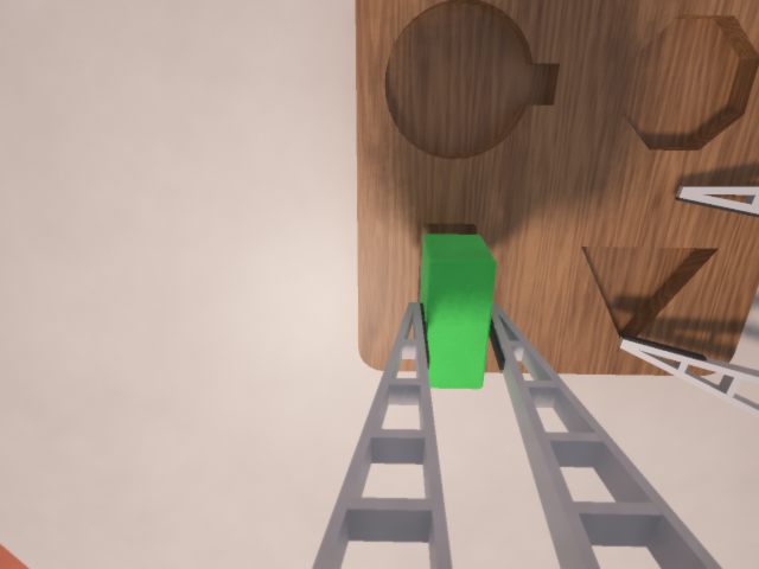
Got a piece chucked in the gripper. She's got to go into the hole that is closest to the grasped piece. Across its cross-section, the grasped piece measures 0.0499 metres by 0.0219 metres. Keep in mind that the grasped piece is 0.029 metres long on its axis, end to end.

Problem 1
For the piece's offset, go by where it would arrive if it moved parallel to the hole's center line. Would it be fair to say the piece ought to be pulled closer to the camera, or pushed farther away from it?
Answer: pushed

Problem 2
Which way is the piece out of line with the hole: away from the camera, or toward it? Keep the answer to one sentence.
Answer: It is out of line toward the camera.

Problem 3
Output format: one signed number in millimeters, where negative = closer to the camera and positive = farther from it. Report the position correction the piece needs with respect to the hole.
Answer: 1.7
